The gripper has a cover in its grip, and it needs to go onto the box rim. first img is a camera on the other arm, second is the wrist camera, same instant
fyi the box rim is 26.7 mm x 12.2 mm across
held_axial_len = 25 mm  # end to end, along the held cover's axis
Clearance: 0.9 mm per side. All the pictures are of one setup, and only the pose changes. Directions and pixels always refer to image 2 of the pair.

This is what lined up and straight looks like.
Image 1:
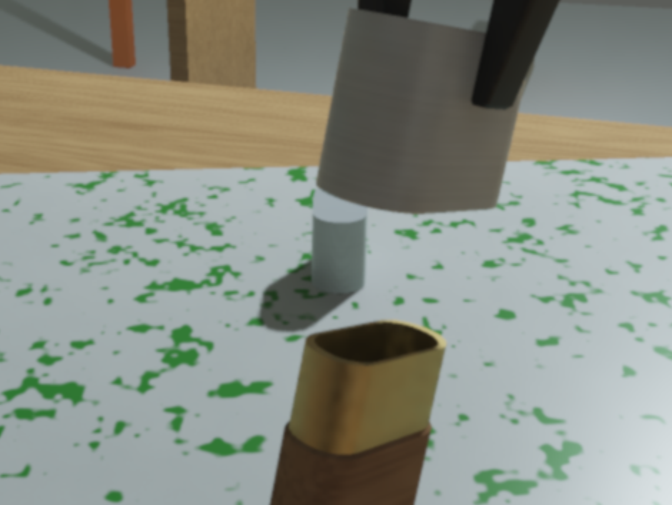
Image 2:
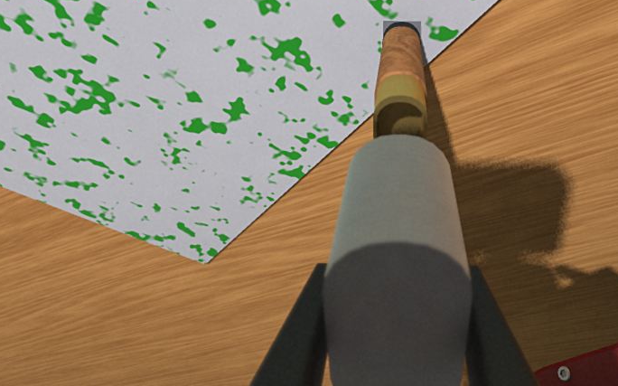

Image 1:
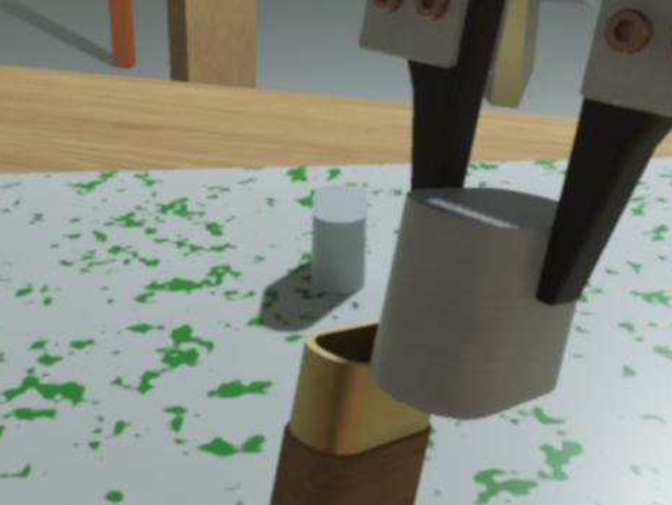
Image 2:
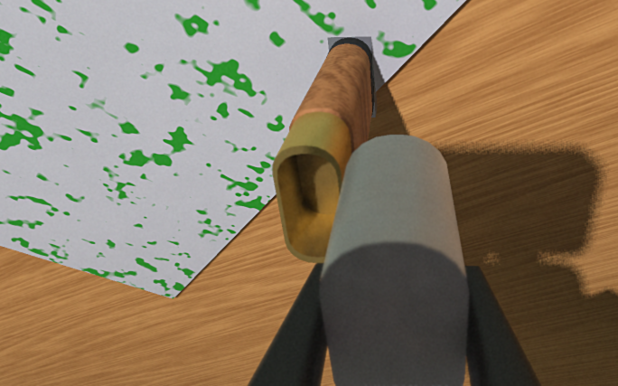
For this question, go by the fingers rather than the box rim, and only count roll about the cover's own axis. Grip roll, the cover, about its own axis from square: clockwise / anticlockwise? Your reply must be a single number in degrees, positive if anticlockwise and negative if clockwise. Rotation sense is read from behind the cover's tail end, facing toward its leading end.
+3
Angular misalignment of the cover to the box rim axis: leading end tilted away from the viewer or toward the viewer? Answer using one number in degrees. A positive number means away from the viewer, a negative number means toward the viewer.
0
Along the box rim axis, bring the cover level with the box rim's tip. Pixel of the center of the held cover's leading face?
[398, 209]
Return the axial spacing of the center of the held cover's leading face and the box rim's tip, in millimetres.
0.8
